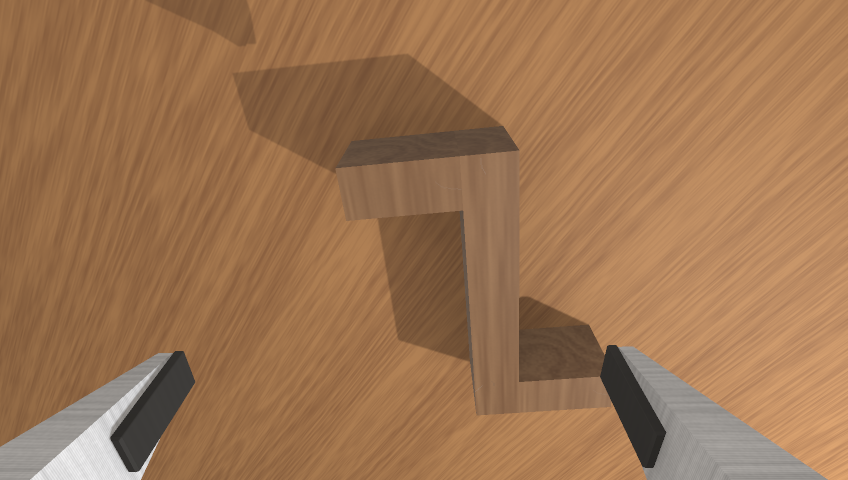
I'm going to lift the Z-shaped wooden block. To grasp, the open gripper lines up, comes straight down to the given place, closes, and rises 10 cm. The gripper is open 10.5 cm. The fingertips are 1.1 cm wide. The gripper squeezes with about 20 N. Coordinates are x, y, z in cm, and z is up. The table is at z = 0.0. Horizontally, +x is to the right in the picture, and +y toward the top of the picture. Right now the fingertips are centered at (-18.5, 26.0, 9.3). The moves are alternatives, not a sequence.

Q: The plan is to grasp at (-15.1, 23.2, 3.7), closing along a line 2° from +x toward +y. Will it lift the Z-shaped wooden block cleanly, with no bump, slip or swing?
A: No.

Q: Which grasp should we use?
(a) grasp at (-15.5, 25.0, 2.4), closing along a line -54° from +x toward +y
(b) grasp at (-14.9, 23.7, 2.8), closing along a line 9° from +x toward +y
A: (b)

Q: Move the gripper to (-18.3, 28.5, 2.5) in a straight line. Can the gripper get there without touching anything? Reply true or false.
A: true

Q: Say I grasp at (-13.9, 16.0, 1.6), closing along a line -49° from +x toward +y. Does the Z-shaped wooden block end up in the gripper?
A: No.

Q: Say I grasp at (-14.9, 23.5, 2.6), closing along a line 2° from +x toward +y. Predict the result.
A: It's held firmly, and lifts cleanly.

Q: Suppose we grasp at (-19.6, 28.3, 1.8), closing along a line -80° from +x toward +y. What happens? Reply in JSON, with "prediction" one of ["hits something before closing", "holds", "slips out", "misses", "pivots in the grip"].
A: {"prediction": "holds"}

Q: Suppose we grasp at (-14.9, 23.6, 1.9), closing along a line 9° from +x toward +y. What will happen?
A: It's held firmly, and lifts cleanly.

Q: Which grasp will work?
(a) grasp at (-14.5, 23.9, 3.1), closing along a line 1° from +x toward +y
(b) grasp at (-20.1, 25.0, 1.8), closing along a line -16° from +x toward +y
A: (a)

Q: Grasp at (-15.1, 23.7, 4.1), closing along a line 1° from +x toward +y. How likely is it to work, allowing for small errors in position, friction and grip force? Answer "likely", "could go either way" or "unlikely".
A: unlikely
